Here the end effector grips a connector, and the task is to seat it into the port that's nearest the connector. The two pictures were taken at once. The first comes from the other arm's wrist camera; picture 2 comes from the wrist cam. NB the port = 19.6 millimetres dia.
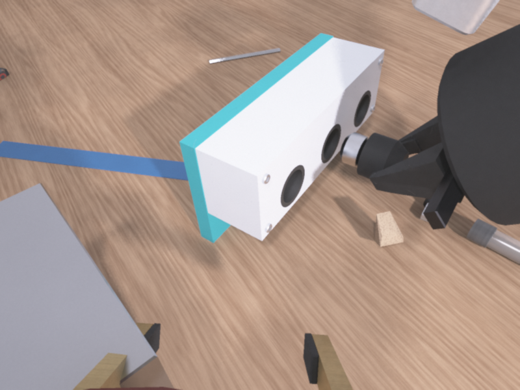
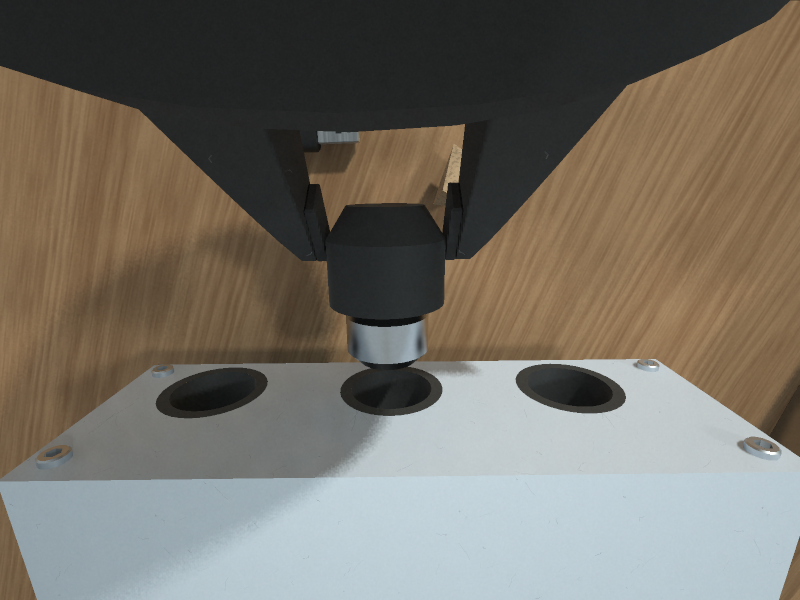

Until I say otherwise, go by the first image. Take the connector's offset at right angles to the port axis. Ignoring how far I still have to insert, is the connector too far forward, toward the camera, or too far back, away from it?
It's too far forward.

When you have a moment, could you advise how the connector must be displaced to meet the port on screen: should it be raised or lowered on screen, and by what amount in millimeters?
Lowered, 2 mm

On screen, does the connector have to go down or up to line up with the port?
Down
